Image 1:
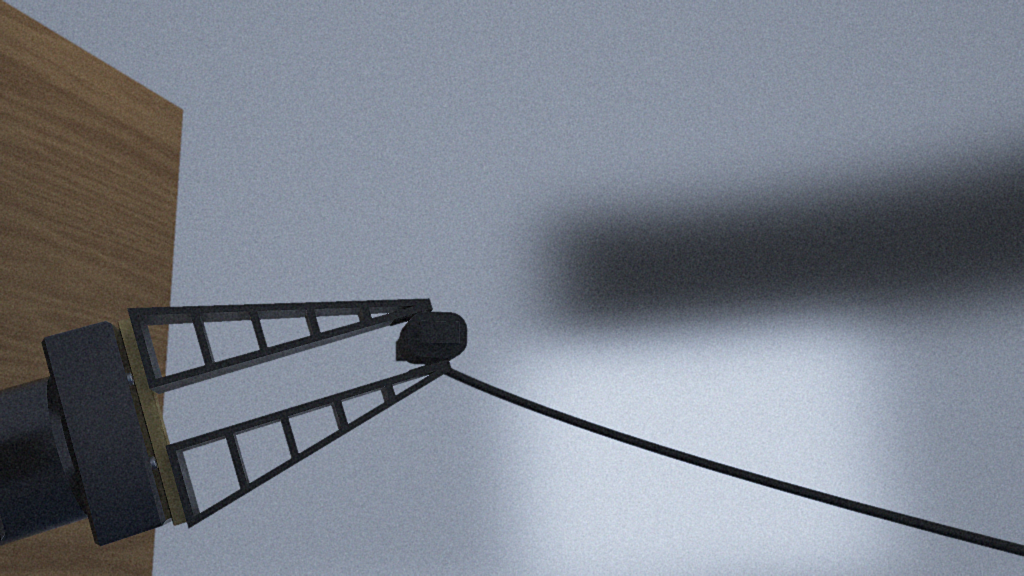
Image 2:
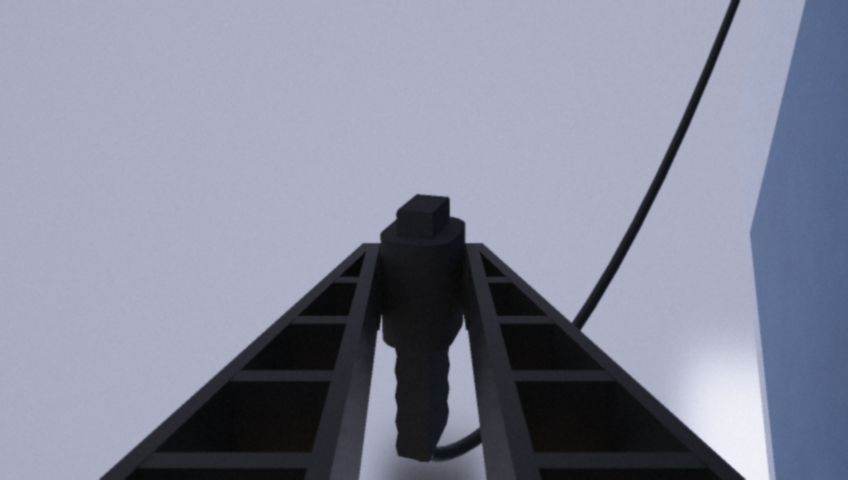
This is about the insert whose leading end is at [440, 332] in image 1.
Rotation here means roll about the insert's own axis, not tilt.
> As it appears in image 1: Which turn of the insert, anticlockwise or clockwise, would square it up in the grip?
anticlockwise
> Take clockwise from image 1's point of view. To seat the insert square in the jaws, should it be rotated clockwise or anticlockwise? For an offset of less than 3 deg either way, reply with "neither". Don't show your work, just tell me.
anticlockwise
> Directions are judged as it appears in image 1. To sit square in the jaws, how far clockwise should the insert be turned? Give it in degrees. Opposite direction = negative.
-17.7
